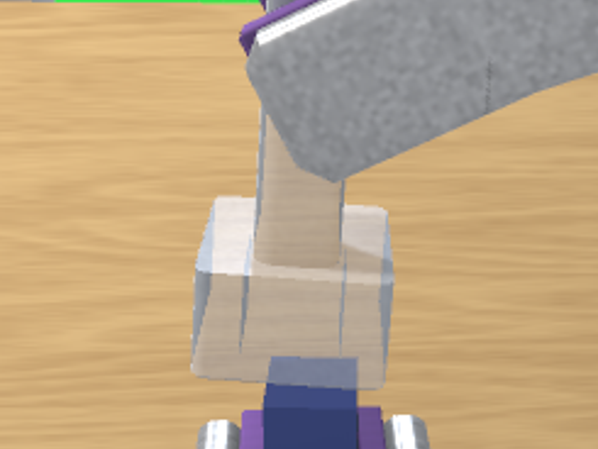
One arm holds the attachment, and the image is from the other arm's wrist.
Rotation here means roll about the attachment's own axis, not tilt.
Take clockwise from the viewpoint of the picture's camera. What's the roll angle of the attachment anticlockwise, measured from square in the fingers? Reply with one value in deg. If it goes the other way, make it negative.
0
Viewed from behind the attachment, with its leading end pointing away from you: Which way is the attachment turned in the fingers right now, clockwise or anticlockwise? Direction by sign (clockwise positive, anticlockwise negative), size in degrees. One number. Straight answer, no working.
0
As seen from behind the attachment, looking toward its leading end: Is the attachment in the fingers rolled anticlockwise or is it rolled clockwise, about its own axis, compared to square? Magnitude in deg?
0°
